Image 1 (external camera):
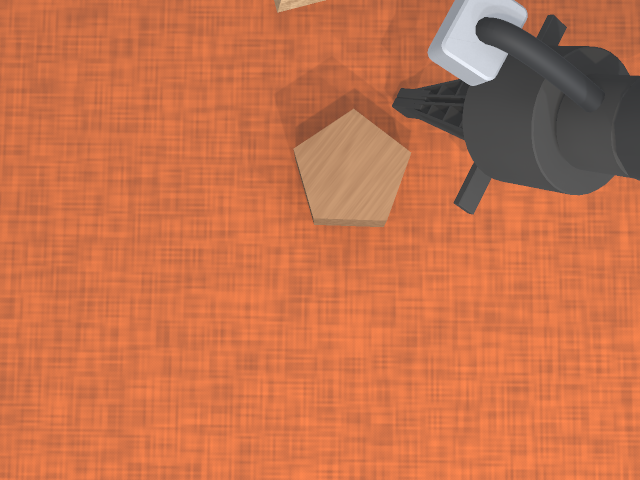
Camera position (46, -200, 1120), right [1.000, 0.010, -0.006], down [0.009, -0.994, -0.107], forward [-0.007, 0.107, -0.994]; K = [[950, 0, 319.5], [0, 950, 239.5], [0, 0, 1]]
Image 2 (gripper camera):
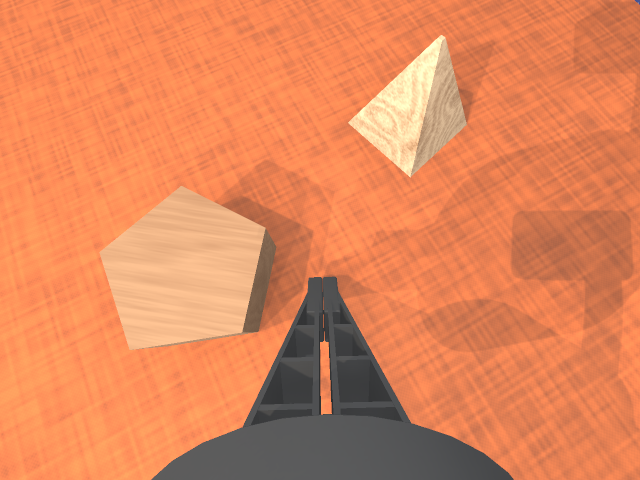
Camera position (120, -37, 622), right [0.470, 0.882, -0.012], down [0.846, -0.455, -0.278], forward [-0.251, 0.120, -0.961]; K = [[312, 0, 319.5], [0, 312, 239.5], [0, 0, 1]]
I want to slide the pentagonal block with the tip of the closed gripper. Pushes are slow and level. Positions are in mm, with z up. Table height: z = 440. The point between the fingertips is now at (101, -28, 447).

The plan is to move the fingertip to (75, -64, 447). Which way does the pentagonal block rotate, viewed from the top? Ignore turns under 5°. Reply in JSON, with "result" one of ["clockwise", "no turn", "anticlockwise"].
{"result": "no turn"}

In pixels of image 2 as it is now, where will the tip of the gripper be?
(245, 279)

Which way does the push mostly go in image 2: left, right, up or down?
left
